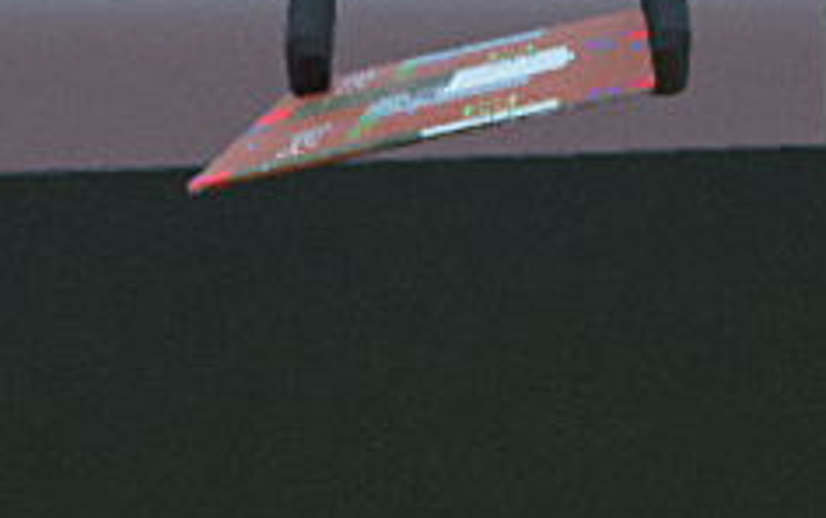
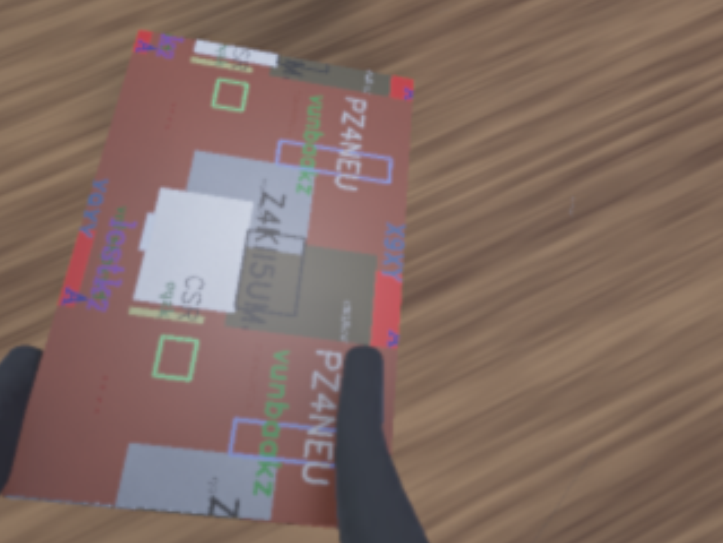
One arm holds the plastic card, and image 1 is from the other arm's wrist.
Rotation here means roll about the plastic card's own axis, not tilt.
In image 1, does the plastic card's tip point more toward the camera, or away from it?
Toward
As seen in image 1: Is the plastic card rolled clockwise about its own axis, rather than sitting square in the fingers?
No
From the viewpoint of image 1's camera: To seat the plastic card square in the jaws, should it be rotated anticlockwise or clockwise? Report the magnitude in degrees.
Clockwise, 12.2°
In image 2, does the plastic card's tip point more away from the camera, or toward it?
Away
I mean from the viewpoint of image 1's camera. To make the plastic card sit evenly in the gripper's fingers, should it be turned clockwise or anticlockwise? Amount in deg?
Clockwise, 12.2°
